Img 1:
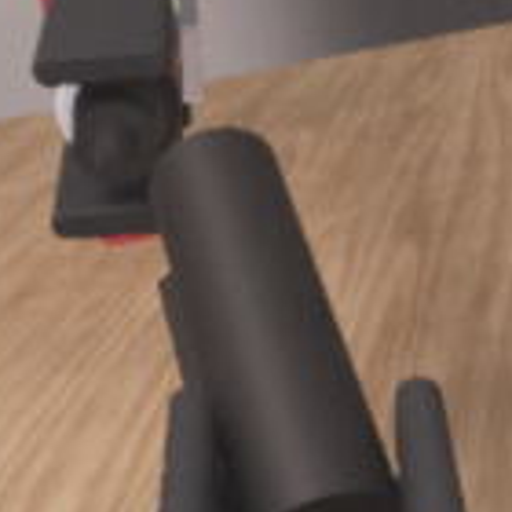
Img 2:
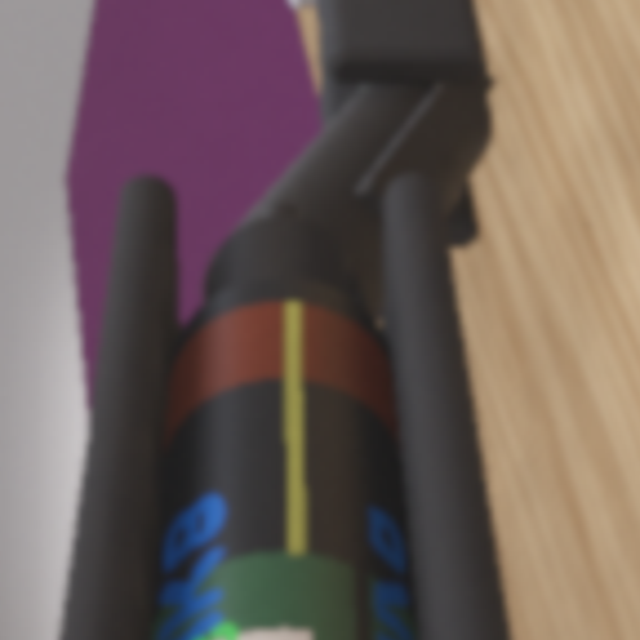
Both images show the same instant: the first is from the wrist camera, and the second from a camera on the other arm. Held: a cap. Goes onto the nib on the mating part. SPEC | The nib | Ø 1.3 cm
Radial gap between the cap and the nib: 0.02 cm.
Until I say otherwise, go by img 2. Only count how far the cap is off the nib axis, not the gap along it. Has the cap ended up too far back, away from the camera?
Yes

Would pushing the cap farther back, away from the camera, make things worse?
Yes

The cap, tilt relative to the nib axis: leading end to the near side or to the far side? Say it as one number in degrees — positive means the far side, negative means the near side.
-10

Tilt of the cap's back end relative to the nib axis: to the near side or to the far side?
Far side

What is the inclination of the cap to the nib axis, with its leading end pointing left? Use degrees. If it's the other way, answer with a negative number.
19
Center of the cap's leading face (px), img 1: (212, 175)
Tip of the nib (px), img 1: (114, 169)
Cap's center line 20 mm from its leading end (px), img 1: (250, 293)
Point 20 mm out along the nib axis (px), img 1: (108, 241)
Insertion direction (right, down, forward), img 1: [-0.01, -0.39, 0.92]
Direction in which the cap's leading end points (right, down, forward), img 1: [-0.20, -0.65, 0.73]
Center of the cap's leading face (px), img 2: (282, 308)
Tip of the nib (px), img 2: (281, 220)
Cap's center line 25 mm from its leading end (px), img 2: (359, 206)
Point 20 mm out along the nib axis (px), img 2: (279, 105)
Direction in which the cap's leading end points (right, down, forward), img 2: [-0.36, 0.21, -0.91]
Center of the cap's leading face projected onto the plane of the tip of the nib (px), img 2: (282, 335)
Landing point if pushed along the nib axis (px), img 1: (212, 162)

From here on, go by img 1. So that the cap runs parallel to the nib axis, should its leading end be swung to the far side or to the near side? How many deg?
19° to the far side
